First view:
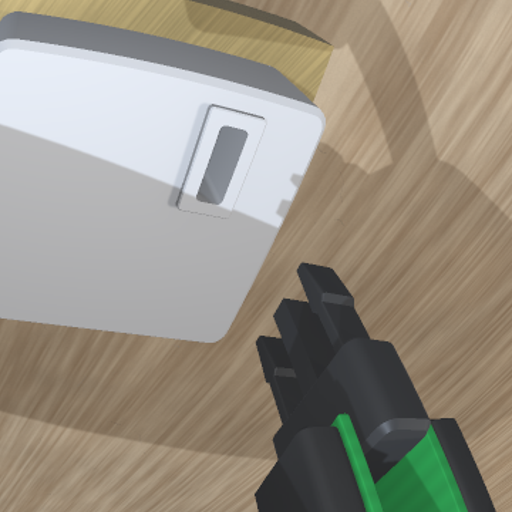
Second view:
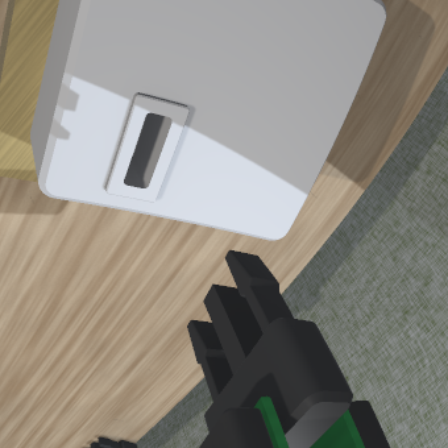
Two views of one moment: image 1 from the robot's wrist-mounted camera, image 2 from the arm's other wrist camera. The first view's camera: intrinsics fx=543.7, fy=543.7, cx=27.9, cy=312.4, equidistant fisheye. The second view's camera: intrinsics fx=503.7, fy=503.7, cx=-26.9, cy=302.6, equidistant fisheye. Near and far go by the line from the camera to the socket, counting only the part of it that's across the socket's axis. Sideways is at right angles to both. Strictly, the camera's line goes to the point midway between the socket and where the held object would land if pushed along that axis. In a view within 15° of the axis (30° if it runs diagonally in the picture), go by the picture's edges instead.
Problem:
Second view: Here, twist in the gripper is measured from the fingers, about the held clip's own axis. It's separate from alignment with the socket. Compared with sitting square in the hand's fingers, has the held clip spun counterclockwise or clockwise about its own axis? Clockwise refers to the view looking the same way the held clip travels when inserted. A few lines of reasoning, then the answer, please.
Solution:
Across its tip, its midline runs from [200, 329] to [244, 252]
Square in the fingers, that would run from [205, 329] to [239, 251]
So it's rolled about 7° clockwise
So: Clockwise
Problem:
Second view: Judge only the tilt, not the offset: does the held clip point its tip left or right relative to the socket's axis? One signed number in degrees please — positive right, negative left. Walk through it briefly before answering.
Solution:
Tip at [221, 293]
20 mm back along its center line: [259, 377]
If it were straight, that would be at [259, 377]
The difference has a component of 0.4 px right
At about 6.1 px/mm, that's 0.4 / 6.1 = 0.1 mm
Its back end leans asin(0.1 / 20) = 0° that way
So: 0
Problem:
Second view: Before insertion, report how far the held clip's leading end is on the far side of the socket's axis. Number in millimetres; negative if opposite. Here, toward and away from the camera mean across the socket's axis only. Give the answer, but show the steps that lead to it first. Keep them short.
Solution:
The second view: tip at [221, 293], socket at [147, 152]
The first view: tip at [293, 307], socket at [221, 166]
Let g be the gap along the axis, d the offset away from the second view's camera, and s the offset to the right in the second view
s ≈ -0.1 mm
In the second view it looks 29.1 mm out along the axis: 0.51 g + 0.86 d = 29.1
In the first view it looks 27.0 mm out along the axis: 0.54 g - 0.84 d + 0.01 s = 27.0
Solving: g = 53.4 mm, d = 2.2 mm
So: 2.2
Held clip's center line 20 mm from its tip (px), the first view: [331, 399]
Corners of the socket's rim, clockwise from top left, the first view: [221, 124], [249, 131], [220, 205], [194, 200]
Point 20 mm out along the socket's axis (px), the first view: [245, 209]
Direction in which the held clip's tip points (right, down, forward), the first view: [0.02, -0.69, 0.72]
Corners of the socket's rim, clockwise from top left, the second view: [147, 111], [173, 118], [147, 189], [122, 184]
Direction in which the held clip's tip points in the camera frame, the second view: [0.02, -0.68, 0.73]
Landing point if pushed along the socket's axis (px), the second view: [150, 158]
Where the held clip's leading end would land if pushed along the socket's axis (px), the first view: [218, 160]
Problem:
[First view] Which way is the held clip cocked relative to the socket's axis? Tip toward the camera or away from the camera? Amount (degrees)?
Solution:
0 degrees
